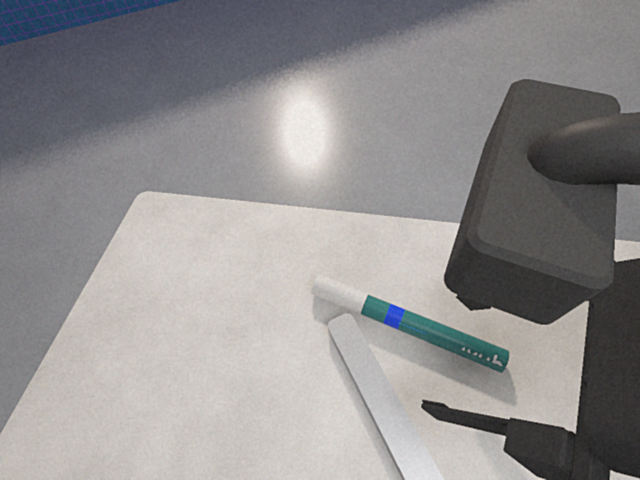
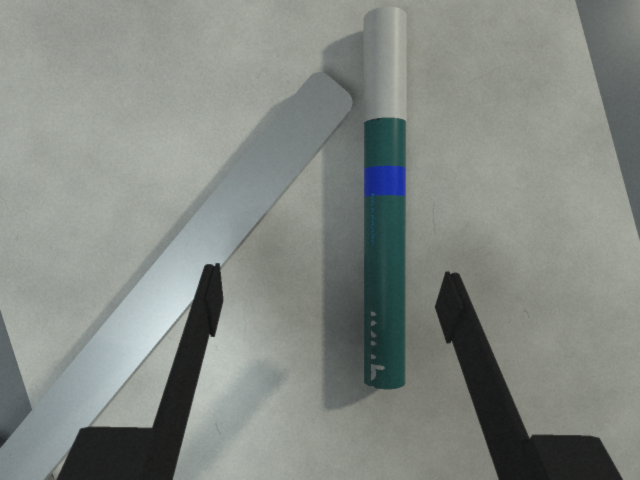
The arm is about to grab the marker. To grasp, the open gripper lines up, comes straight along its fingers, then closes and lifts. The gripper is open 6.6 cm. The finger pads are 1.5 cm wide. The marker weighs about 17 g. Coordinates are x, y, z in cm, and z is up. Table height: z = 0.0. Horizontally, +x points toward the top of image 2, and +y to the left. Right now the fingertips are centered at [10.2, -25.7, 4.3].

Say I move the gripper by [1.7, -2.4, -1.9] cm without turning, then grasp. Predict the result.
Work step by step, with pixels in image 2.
Open fingertips: [302, 225] and [489, 233]
Their height above the table: 2.4 cm
Way in: clear.
Between the pads: nothing. They close 0.5 cm short of it.
Answer: The fingers miss it, and close on air.
